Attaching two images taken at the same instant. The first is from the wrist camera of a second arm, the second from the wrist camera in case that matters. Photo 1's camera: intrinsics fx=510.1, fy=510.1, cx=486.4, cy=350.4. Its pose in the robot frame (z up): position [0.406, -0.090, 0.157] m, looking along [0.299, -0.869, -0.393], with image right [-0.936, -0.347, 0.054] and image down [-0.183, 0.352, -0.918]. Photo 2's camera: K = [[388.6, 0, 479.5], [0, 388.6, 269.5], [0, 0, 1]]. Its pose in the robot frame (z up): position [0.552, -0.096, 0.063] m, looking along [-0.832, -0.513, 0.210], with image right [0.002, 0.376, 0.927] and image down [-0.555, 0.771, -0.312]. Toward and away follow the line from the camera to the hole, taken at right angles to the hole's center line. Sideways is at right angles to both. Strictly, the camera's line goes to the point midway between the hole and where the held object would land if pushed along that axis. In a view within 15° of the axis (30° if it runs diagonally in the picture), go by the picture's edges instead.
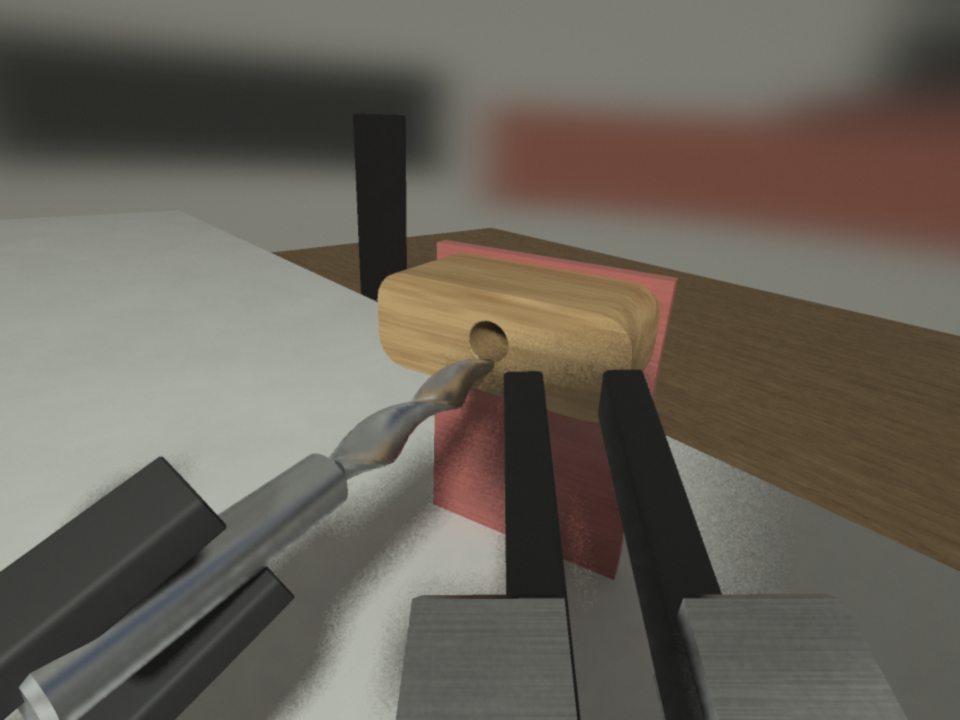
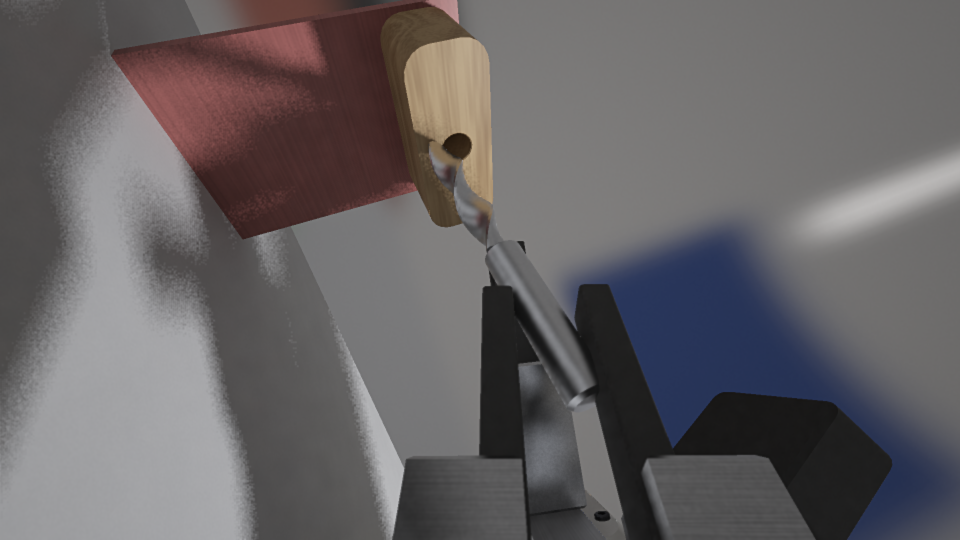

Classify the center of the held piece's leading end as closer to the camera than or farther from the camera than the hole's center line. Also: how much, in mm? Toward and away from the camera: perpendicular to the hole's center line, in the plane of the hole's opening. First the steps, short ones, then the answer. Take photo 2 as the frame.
Photo 2: leading end at (439, 151), hole at (456, 148)
Photo 1: leading end at (478, 367), hole at (487, 342)
Let g be the gap along the axis, d the offset away from photo 2's camera, and s the offset to the right in photo 2
s ≈ -6.6 mm
In photo 2 it looks -3.1 mm out along the axis: 0.58 g + 0.82 d + 0.03 s = -3.1
In photo 1 it looks 6.3 mm out along the axis: 0.56 g - 0.78 d - 0.28 s = 6.3
Solving: g = 1.5 mm, d = -4.6 mm
Final answer: Closer, 4.6 mm

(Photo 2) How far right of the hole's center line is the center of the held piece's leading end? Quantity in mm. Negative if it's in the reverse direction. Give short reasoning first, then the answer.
Leading end at (439, 151), hole at (456, 148)
Gap along the axis ≈ 1.6 mm
Pushed straight in, it lands at (437, 149)
Its miss has a component of 16.6 px left
Scale that way ≈ 2.53 px/mm
Offset = 16.6 / 2.53 = 6.6 mm
Final answer: -6.6

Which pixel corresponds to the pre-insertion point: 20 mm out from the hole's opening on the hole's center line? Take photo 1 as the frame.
(450, 367)

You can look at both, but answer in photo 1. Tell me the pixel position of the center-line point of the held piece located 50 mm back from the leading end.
(363, 452)

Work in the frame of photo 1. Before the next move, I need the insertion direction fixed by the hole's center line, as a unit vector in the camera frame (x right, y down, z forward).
[0.47, -0.32, 0.82]

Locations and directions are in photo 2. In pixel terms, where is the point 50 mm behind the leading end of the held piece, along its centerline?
(488, 231)

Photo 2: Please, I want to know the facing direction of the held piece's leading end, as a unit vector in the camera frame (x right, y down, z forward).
[-0.37, -0.69, 0.62]

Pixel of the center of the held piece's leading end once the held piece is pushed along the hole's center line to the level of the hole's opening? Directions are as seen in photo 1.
(481, 366)

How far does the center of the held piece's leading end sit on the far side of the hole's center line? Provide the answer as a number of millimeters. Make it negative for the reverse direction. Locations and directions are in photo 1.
6.7

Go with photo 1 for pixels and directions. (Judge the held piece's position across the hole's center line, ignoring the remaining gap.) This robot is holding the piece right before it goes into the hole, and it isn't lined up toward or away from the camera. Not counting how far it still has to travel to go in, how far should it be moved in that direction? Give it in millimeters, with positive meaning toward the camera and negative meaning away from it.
+6.7 mm
